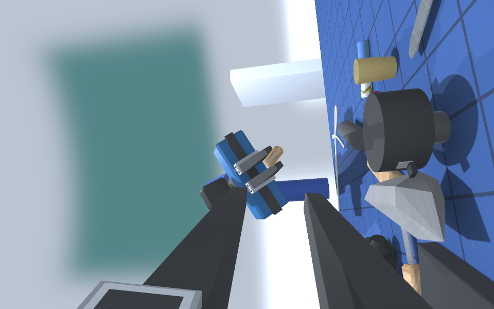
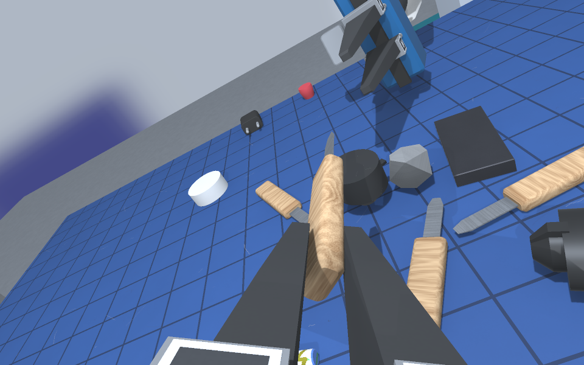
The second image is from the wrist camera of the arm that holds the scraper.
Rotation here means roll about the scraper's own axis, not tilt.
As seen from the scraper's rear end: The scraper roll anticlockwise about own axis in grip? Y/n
No
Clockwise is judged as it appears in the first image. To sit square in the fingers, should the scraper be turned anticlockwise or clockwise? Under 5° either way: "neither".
Clockwise
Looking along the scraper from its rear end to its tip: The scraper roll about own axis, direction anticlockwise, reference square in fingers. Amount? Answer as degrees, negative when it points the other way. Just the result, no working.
-19
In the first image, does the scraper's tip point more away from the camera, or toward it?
Toward
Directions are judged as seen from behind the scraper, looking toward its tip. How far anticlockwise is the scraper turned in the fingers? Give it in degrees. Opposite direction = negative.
-19
